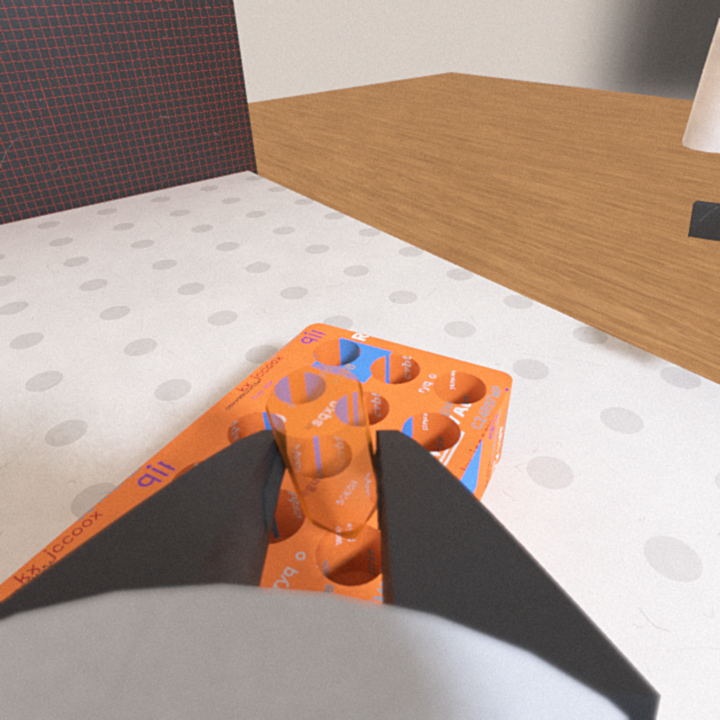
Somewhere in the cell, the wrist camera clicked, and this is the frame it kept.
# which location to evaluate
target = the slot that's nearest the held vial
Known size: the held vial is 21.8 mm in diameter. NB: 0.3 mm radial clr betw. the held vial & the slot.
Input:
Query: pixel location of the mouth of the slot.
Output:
[352, 552]
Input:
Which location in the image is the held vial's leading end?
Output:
[351, 531]
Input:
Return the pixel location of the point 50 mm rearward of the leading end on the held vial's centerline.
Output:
[320, 422]
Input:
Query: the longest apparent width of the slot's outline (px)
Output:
74 px
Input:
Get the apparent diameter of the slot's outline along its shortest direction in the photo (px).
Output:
63 px
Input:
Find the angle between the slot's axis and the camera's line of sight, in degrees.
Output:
36°
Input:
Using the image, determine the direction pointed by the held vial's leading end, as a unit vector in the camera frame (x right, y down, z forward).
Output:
[0.13, 0.72, 0.68]
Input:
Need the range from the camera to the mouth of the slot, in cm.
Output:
17.5 cm
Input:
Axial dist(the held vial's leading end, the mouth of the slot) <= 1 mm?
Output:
No
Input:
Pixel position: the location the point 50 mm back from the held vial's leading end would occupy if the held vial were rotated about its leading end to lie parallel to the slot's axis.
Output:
[341, 398]
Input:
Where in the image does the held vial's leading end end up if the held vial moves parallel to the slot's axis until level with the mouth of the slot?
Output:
[352, 551]
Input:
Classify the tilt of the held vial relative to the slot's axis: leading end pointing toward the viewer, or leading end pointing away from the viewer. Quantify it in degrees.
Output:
Away, 8°
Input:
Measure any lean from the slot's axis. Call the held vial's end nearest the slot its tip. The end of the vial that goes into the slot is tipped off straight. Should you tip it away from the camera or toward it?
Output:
toward
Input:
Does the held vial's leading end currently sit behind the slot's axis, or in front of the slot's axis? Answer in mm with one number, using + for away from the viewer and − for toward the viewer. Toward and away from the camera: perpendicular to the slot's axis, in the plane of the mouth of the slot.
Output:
0
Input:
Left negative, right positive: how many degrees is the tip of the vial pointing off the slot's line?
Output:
6°
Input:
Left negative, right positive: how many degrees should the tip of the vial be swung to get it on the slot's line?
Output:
-6°
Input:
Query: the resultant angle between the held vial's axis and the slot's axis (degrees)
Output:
10°
